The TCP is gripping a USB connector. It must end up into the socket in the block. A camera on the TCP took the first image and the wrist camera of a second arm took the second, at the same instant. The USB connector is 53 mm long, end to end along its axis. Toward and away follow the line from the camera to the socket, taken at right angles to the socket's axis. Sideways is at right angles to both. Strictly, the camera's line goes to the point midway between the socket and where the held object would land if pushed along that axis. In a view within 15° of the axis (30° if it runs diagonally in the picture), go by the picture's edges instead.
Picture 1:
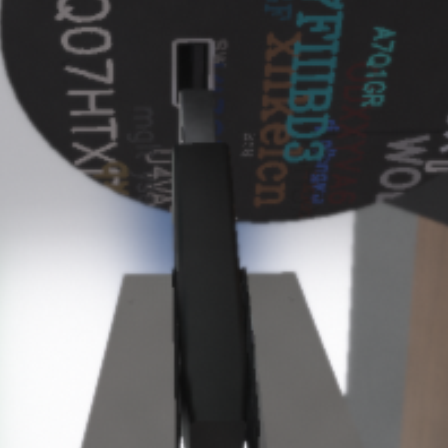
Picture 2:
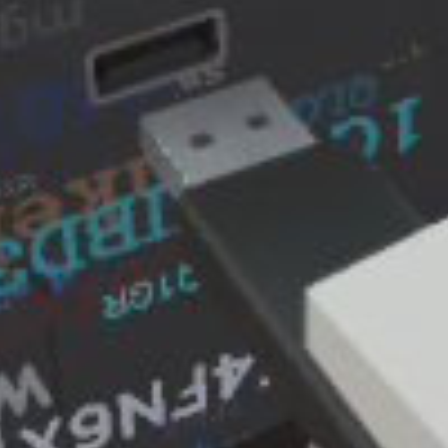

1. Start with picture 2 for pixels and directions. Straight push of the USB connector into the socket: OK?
Yes. It's lined up and straight, so slide it straight in.

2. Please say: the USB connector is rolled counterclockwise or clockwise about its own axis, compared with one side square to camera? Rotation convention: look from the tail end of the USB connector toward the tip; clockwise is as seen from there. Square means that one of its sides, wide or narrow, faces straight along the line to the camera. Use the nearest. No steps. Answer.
clockwise
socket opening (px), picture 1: [192, 73]
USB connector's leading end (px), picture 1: [195, 118]
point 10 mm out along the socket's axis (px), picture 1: [195, 121]
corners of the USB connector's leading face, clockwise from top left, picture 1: [180, 88], [212, 87], [210, 147], [180, 148]
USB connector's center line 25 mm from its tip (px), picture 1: [204, 256]
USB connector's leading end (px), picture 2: [202, 115]
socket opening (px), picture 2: [156, 57]
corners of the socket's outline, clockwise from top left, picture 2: [92, 56], [216, 15], [219, 57], [96, 99]
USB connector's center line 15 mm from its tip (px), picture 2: [279, 214]
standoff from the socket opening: 9.6 mm
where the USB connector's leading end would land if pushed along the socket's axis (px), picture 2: [157, 57]
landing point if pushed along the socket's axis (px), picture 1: [193, 73]

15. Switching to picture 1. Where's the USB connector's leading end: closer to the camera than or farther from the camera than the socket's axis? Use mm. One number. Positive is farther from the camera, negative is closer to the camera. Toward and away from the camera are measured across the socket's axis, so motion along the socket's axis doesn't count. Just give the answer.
-0.1
